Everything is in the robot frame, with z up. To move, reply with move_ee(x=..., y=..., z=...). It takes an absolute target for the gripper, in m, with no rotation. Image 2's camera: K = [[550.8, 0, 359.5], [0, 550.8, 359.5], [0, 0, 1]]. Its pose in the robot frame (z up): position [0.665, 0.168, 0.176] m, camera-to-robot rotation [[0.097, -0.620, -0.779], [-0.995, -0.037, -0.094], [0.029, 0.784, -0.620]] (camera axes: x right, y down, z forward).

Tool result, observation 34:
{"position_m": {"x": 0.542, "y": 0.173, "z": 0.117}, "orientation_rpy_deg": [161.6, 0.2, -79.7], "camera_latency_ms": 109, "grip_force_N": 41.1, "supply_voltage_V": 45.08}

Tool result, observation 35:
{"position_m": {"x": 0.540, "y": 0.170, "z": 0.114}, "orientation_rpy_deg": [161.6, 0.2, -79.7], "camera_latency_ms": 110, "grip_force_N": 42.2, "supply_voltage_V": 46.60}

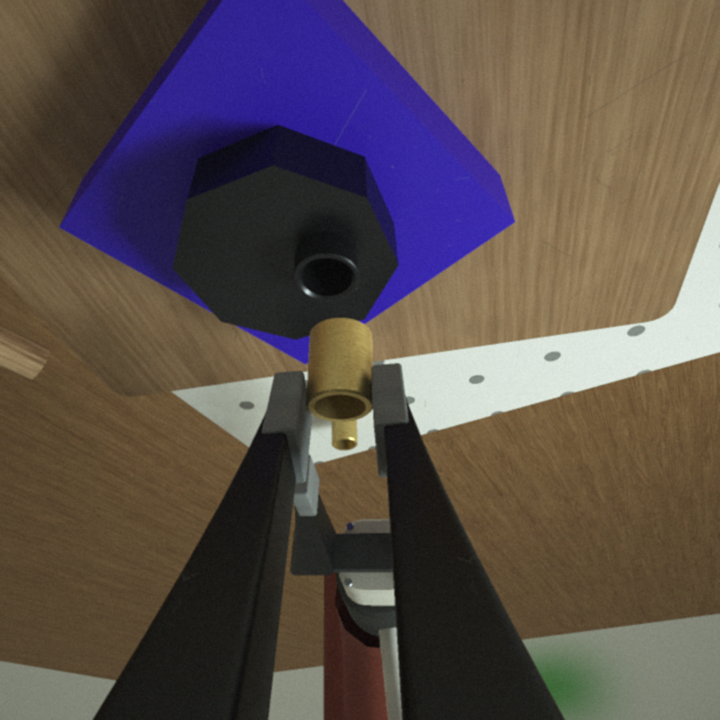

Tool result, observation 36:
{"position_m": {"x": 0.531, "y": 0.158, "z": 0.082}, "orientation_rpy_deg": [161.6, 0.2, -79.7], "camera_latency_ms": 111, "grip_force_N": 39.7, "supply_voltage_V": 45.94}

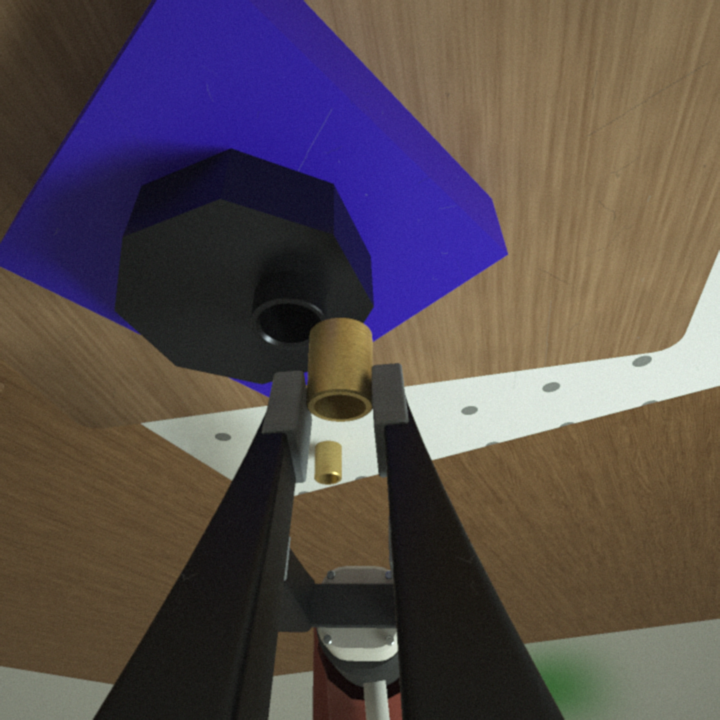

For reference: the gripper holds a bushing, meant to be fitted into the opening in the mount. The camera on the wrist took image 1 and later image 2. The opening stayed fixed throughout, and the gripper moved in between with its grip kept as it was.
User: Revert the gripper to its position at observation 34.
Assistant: move_ee(x=0.542, y=0.173, z=0.117)
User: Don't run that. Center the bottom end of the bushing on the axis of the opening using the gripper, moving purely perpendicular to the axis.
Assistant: move_ee(x=0.523, y=0.175, z=0.082)
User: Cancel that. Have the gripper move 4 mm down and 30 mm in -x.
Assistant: move_ee(x=0.501, y=0.158, z=0.078)
